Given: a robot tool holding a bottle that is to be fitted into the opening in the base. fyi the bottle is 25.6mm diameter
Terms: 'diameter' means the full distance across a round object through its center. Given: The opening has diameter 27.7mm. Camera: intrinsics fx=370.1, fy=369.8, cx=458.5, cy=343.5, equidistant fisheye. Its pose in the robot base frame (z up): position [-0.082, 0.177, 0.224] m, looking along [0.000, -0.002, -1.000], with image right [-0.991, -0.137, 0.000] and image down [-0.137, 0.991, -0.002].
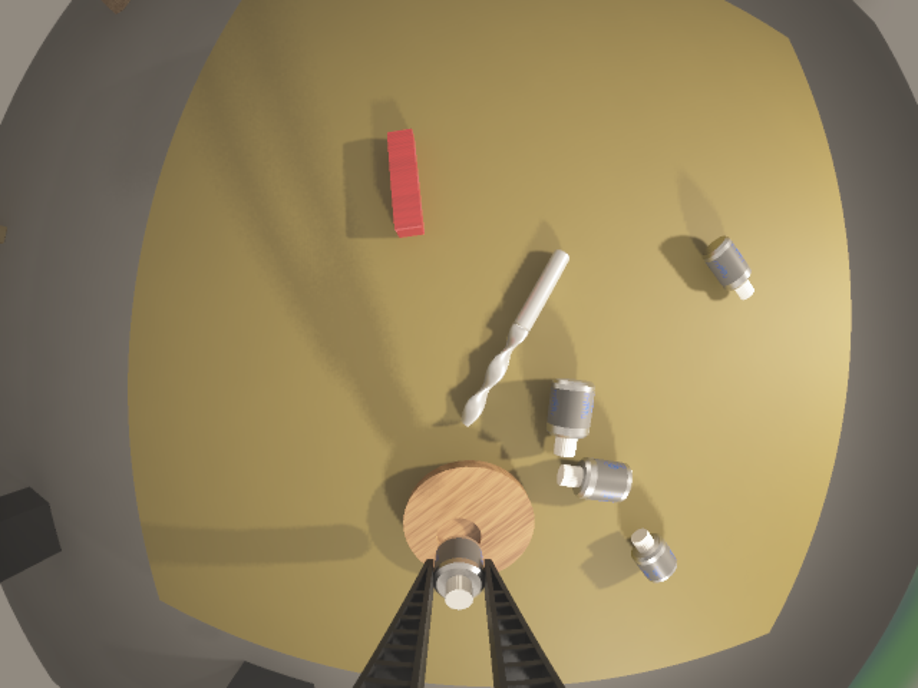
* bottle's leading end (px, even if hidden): [459, 552]
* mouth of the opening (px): [458, 537]
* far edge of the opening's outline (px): [458, 555]
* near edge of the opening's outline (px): [458, 518]
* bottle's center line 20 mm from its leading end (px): [459, 572]
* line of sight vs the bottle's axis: 32°
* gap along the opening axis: 21.0 mm
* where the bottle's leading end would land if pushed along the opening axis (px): [459, 535]
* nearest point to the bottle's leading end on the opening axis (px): [458, 555]

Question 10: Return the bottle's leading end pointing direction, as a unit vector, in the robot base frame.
[0.00, 0.01, -1.00]

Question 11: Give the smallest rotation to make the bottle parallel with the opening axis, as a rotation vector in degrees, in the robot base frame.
[0, 0, 0]

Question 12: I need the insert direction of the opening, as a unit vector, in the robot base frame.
[0.00, 0.00, -1.00]
